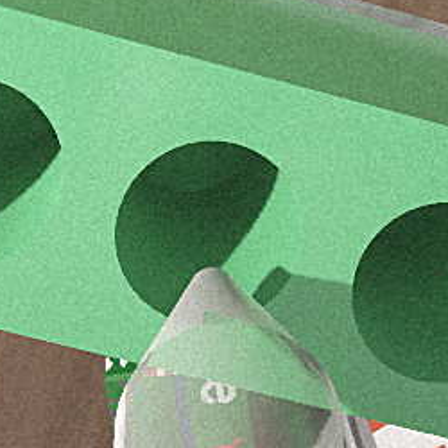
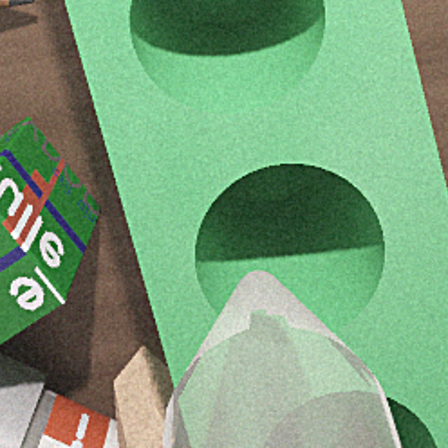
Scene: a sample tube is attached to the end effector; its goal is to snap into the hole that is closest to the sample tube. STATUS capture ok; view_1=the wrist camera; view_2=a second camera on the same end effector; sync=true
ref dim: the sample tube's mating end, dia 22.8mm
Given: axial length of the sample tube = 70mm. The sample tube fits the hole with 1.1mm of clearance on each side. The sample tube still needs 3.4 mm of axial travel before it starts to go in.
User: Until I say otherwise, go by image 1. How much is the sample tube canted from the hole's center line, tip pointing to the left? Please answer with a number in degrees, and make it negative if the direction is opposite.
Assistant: -2
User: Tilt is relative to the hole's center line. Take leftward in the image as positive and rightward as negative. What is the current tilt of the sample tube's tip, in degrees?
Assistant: -2°
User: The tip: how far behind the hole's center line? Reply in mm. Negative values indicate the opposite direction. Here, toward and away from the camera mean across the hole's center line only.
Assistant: +5.0
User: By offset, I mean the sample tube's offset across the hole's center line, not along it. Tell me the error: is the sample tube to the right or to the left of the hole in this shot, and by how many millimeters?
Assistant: To the left, 1.0 millimeters
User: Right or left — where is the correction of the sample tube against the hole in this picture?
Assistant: Right
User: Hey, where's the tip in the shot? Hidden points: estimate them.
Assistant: (212, 289)
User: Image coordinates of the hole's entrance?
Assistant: (209, 233)
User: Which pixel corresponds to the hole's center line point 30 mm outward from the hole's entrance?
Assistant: (248, 439)
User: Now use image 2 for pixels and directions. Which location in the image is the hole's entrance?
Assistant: (290, 254)
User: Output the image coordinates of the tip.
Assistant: (258, 292)
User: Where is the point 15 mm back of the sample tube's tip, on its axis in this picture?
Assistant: (272, 391)
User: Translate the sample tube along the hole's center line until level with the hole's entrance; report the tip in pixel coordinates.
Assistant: (256, 273)
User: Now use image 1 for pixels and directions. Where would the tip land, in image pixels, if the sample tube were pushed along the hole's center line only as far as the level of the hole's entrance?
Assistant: (208, 271)
